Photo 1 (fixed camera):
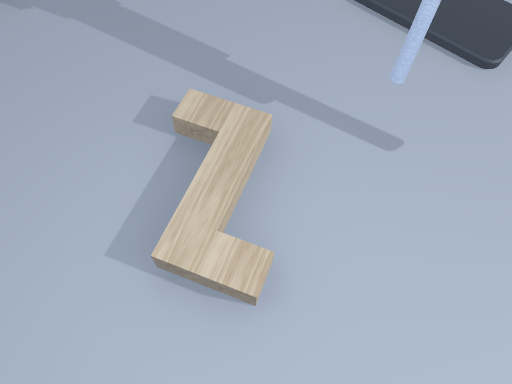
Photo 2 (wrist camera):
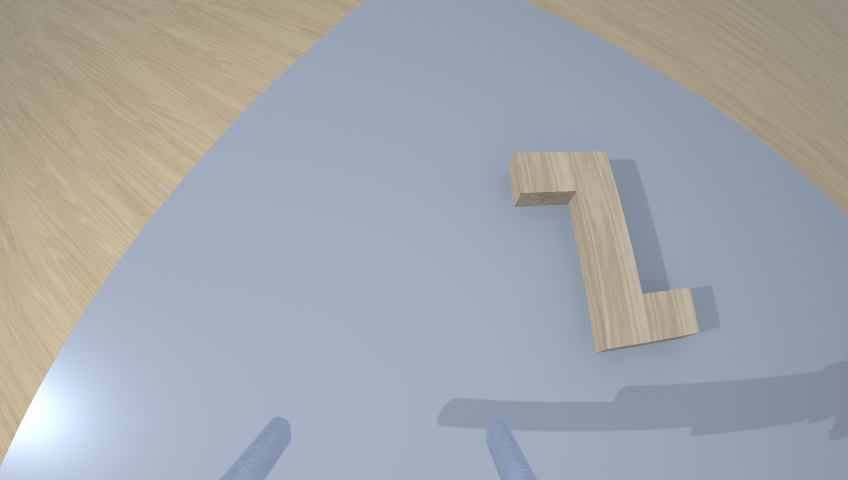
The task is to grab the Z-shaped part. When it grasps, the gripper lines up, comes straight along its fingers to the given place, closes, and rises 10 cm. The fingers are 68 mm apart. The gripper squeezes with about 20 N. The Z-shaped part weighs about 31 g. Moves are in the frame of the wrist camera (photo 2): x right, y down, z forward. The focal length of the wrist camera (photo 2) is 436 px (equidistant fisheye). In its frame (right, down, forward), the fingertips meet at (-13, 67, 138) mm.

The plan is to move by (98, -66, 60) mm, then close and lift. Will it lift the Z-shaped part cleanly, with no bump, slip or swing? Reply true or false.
true

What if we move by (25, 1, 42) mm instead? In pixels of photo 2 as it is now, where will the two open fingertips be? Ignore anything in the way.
(374, 396) and (529, 393)

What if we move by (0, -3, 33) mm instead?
(312, 393) and (475, 394)

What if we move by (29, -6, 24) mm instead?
(378, 398) and (548, 393)
